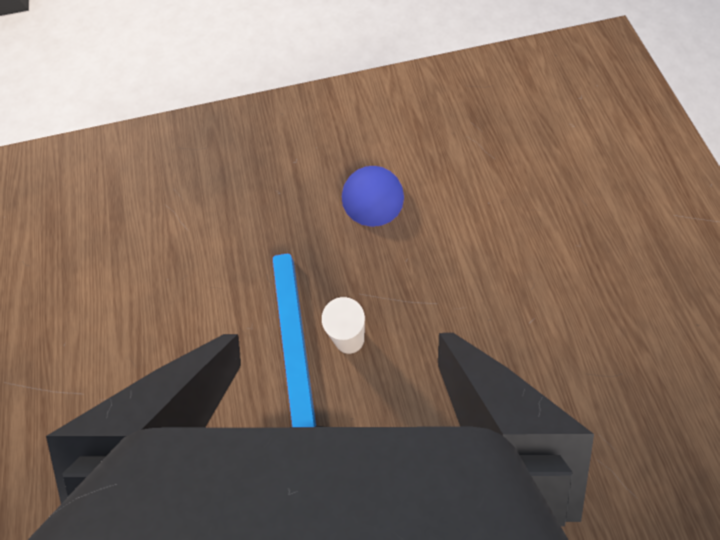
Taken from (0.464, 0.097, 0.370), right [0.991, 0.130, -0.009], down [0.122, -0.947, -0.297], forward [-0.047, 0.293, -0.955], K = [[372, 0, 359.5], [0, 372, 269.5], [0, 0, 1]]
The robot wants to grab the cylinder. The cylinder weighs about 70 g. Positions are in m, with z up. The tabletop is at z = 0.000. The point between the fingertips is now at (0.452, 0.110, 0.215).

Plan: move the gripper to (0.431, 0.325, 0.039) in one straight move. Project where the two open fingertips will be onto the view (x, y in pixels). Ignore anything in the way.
(321, 152) and (399, 152)

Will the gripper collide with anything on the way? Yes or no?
No
